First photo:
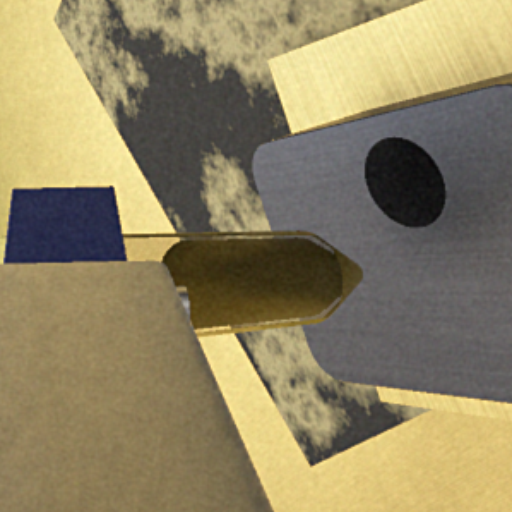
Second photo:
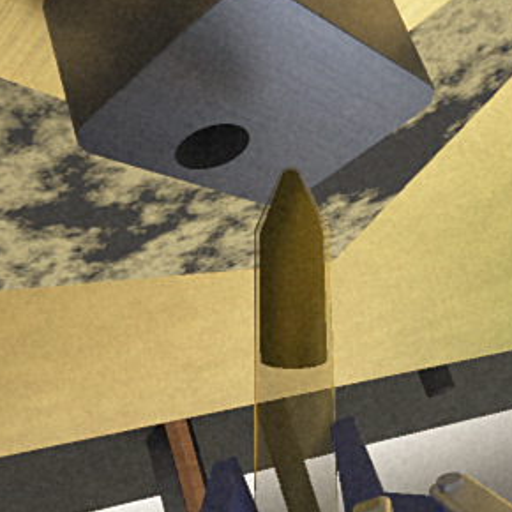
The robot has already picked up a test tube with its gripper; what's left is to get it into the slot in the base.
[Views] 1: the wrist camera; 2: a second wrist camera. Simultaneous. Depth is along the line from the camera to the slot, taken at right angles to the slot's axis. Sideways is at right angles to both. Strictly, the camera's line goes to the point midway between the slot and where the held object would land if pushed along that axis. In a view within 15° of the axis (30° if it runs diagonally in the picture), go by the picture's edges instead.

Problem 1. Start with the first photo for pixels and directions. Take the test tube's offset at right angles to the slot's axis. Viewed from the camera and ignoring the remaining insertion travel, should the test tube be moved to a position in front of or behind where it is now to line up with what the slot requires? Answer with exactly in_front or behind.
in_front
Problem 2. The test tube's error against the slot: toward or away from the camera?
Away
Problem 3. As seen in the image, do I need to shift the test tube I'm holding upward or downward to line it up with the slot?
upward
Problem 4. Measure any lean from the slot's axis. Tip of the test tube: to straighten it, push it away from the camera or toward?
Toward
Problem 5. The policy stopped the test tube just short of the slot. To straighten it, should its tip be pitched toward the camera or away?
Its tip should be pitched toward the camera.
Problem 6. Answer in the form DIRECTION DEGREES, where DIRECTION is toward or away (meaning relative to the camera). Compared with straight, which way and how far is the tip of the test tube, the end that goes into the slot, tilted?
away 12.1
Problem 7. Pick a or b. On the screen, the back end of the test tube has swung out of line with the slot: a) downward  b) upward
b
